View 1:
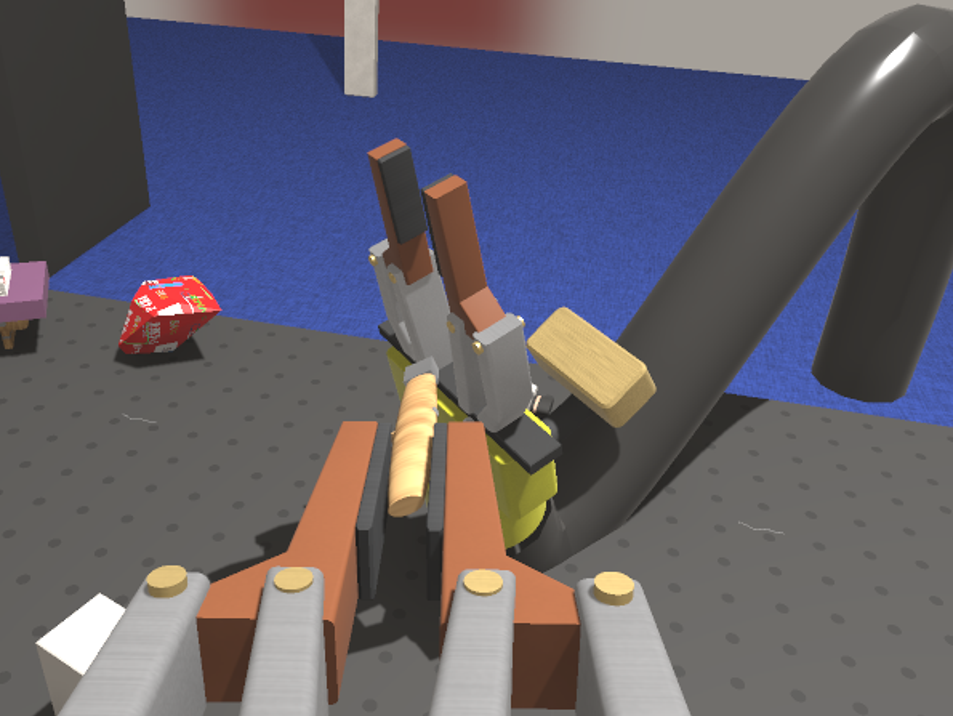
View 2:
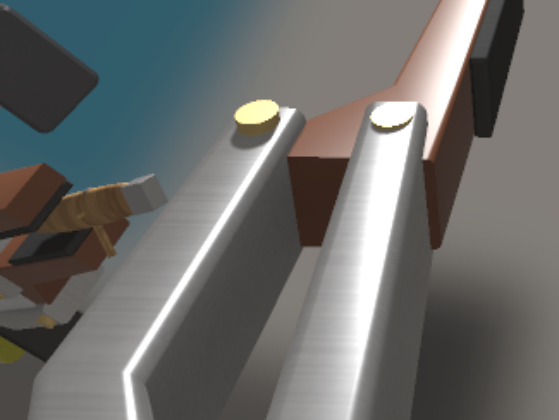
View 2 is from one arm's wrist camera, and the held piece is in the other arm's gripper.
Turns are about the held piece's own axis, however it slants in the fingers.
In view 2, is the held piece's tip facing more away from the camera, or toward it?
Toward
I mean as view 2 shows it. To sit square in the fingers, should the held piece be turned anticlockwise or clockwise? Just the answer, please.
Anticlockwise
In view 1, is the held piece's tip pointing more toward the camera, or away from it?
Away
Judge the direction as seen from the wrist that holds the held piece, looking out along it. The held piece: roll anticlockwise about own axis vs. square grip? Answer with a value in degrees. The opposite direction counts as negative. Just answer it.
25
